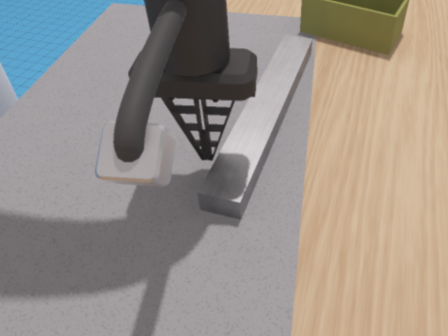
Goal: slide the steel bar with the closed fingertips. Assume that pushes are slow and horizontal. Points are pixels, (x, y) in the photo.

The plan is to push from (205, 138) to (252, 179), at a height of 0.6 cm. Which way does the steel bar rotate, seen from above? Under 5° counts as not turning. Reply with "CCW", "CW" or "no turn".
CCW
